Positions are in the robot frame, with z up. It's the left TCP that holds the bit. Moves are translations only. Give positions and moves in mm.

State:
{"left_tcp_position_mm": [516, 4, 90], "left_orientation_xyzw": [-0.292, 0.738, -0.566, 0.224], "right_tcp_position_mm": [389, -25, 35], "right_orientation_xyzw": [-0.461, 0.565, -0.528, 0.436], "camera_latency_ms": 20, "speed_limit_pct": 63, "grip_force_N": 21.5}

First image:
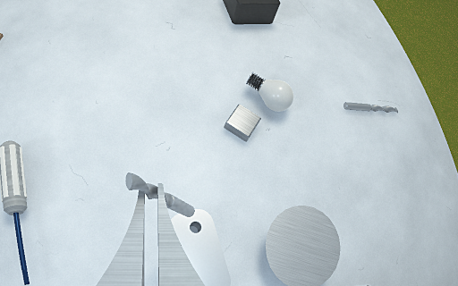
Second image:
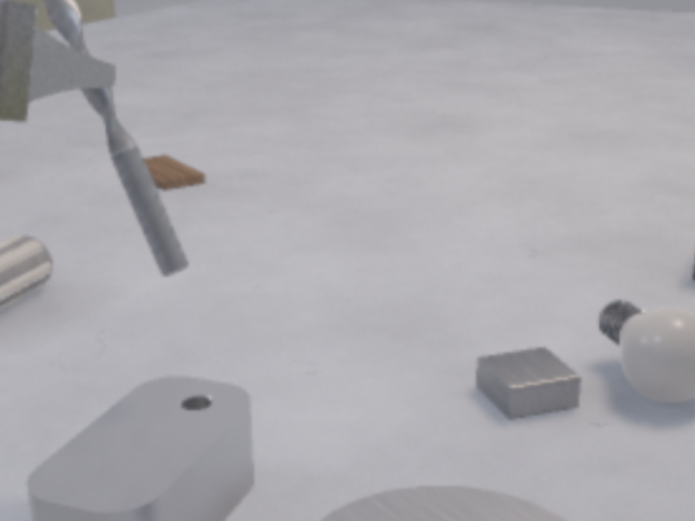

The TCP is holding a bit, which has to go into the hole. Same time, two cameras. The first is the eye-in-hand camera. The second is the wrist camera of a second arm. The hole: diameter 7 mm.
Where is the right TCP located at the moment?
[389, -25, 35]
